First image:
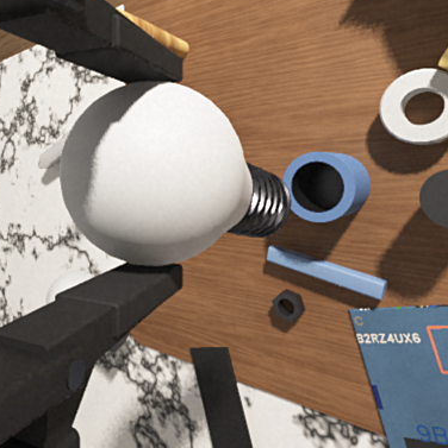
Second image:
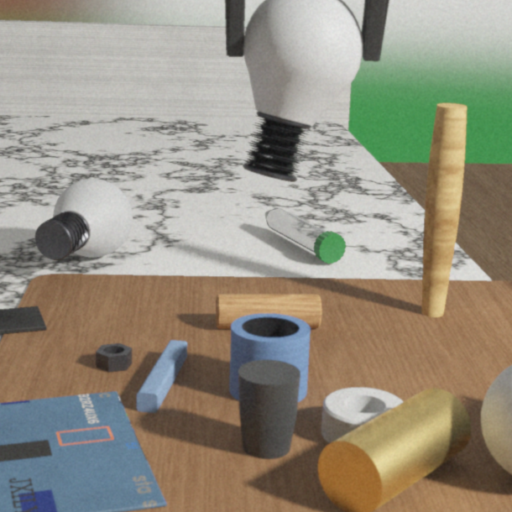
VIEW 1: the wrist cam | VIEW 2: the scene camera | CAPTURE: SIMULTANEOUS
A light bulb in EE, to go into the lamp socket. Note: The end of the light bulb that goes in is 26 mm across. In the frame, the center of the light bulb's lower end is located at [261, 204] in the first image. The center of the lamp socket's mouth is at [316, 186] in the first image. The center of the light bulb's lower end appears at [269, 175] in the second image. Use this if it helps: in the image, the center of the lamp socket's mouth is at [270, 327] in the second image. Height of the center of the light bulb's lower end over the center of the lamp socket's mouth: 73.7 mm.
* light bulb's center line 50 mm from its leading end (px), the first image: [169, 178]
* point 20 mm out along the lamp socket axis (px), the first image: [302, 188]
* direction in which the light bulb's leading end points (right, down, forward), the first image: [0.73, 0.22, 0.65]
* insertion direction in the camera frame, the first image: [0.66, 0.00, 0.75]
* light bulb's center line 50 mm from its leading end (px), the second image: [298, 63]
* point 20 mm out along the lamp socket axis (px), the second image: [272, 286]
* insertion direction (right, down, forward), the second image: [-0.03, 0.95, 0.32]
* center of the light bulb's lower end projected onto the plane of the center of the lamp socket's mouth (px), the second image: [263, 330]
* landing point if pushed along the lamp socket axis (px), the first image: [324, 193]
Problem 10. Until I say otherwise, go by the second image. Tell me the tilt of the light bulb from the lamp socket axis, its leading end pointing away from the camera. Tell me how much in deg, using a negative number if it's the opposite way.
-8
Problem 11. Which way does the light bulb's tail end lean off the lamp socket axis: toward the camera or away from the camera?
away
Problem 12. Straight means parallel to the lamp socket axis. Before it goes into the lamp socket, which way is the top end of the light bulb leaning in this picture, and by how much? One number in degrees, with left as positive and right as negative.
-13°
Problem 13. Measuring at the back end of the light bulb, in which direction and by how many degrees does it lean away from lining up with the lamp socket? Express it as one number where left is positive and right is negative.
-13°
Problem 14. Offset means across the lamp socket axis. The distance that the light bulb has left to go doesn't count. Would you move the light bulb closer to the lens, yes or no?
No
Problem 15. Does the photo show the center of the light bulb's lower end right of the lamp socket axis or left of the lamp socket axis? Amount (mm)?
left, 3.3 mm
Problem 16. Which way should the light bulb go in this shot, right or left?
It should go right.
